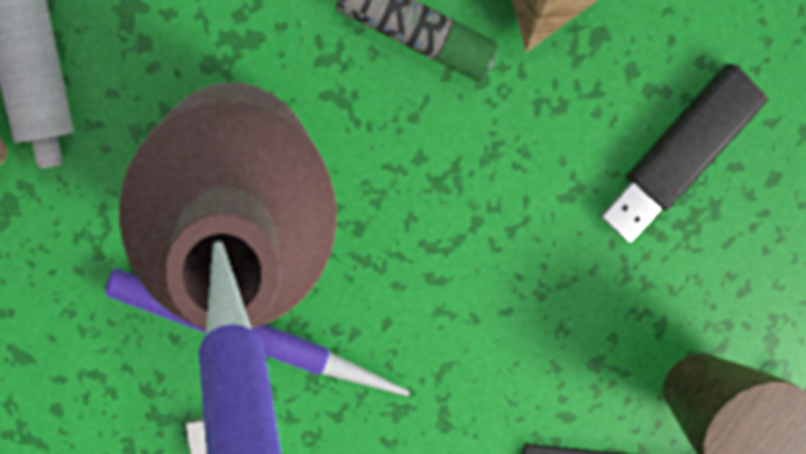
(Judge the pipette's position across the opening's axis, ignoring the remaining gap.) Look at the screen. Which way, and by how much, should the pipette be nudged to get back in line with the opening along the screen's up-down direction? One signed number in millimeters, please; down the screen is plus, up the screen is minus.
+7.3 mm
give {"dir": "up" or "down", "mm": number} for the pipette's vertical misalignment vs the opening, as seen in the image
{"dir": "up", "mm": 7.3}
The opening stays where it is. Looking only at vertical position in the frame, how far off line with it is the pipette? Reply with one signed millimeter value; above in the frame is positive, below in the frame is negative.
+7.3 mm
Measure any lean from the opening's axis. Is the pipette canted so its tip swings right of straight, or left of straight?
Left
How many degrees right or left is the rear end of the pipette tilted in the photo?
5° right.
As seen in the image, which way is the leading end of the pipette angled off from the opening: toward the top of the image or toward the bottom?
top
